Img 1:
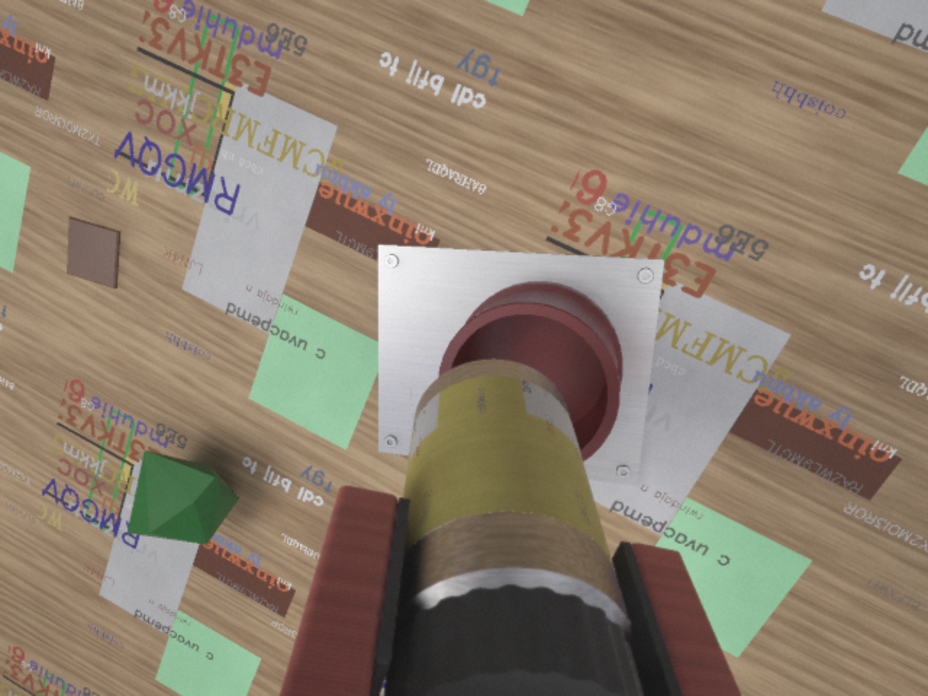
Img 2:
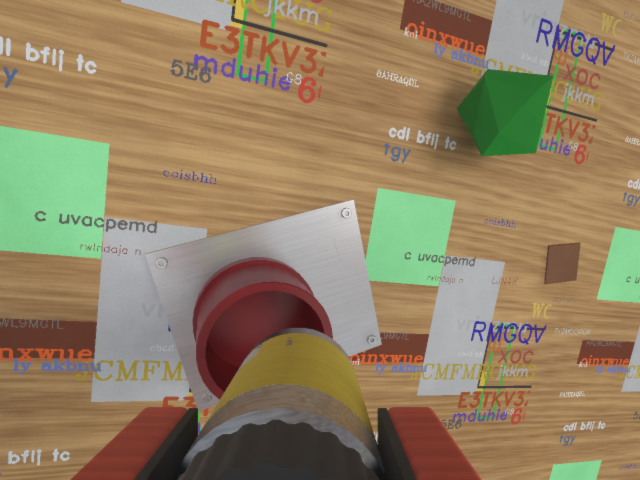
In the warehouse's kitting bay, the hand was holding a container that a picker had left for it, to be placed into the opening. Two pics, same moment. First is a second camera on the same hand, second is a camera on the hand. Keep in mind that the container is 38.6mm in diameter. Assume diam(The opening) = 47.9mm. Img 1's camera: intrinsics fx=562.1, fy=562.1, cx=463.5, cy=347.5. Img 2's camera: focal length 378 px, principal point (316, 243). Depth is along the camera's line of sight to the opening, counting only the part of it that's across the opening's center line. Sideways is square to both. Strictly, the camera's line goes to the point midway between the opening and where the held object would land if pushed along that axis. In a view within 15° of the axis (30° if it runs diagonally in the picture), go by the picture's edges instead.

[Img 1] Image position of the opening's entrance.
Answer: (525, 393)

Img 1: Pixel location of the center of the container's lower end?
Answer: (490, 422)

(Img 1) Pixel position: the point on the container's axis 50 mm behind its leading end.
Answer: (503, 589)

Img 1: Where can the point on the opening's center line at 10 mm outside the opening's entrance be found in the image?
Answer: (521, 403)

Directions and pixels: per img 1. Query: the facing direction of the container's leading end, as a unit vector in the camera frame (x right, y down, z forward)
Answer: [0.00, -0.46, 0.89]

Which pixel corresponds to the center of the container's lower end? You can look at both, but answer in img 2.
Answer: (298, 384)

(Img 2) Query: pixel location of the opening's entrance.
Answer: (267, 348)

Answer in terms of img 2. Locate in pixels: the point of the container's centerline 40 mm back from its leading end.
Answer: (289, 451)

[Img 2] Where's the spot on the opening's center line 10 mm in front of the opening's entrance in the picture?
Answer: (272, 360)

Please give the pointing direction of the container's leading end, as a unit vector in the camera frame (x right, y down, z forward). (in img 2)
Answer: [0.00, 0.00, 1.00]

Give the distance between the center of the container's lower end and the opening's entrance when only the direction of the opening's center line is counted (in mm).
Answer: 29 mm

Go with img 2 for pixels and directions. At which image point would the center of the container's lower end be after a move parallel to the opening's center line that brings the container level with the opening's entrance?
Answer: (280, 346)

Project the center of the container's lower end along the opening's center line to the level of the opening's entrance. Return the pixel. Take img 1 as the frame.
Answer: (508, 388)

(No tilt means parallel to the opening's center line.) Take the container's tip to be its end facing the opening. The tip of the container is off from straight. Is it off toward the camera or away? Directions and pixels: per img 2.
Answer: away

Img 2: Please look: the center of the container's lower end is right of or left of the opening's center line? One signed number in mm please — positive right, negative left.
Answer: 5

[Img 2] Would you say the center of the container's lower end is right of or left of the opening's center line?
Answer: Right

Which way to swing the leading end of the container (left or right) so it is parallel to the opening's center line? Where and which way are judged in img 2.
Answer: Left

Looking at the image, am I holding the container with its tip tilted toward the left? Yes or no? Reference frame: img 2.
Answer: No

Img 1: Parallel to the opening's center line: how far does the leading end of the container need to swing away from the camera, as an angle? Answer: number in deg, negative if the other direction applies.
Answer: 9

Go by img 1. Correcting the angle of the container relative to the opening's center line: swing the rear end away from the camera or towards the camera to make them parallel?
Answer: Towards
